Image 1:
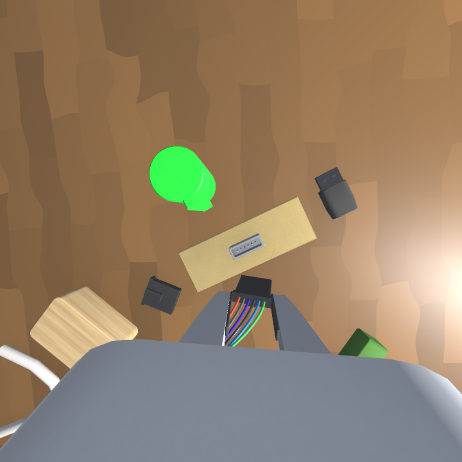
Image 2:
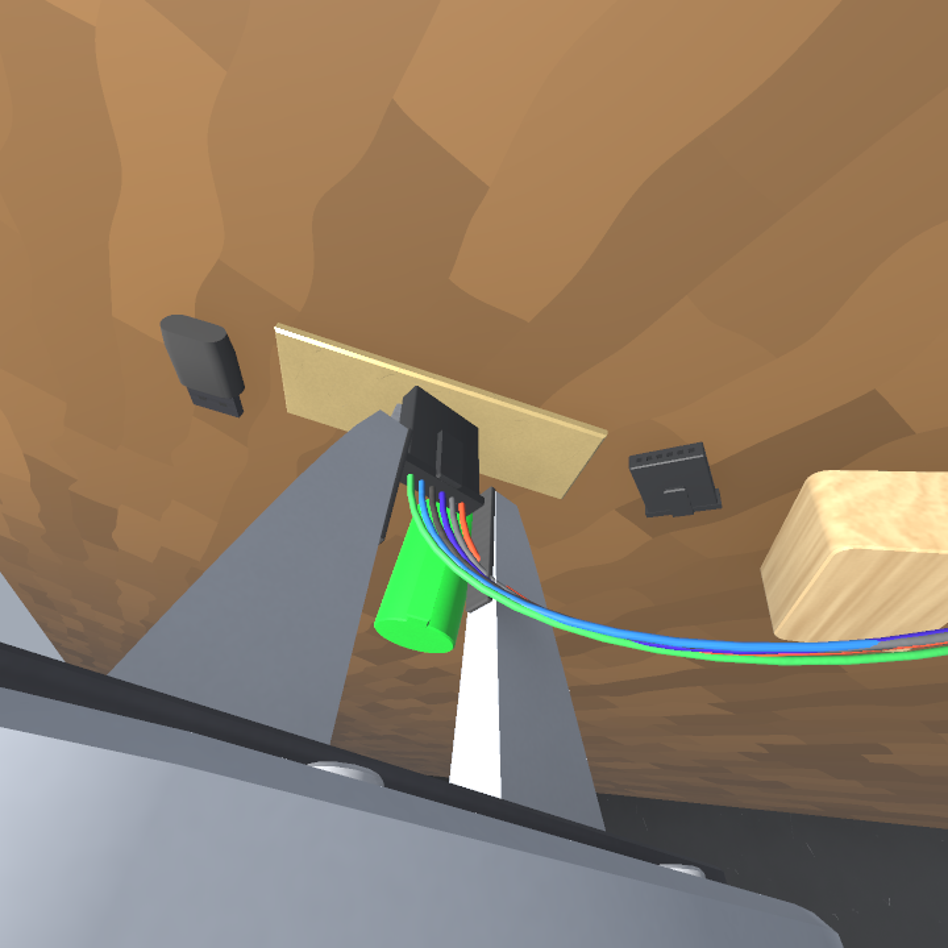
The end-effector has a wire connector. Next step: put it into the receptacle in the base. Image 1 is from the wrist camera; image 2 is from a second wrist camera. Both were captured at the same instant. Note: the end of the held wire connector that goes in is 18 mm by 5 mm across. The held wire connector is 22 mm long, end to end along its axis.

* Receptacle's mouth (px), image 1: (246, 247)
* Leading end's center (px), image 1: (256, 280)
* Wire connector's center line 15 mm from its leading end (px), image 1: (253, 293)
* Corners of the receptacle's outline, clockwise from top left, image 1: (231, 249), (258, 237), (262, 245), (234, 257)
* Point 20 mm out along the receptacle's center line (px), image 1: (246, 253)
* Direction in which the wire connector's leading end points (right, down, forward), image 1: [0.22, -0.22, 0.95]
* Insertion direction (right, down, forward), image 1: [0.06, -0.07, 1.00]
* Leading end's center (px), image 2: (441, 413)
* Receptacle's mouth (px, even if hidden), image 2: (422, 450)
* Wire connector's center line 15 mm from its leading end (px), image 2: (439, 464)
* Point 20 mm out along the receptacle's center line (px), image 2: (398, 512)
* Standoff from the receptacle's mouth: 4 mm
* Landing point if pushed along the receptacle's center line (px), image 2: (446, 399)
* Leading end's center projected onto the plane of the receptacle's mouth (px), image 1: (255, 278)

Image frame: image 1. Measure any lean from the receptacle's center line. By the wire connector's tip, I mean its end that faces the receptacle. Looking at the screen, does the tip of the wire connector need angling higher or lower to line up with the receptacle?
Lower

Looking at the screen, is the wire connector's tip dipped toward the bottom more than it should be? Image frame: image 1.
No

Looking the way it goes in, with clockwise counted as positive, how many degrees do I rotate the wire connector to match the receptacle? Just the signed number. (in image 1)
-31

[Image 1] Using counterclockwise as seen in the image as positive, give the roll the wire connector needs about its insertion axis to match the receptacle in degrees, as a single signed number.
31

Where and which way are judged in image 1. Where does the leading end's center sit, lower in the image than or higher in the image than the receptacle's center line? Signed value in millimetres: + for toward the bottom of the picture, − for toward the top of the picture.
19

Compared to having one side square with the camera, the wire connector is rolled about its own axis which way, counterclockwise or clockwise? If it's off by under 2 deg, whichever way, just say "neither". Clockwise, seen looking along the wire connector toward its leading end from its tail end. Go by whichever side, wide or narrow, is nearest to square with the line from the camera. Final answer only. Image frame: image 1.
Counterclockwise

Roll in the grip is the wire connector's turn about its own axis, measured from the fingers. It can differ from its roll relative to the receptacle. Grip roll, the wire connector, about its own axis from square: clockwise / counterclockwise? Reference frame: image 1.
Clockwise

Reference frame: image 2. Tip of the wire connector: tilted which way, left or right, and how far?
12° to the left

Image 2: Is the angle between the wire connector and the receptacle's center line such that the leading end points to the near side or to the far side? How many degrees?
5 deg to the far side

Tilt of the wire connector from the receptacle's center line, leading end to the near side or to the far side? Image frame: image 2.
Far side
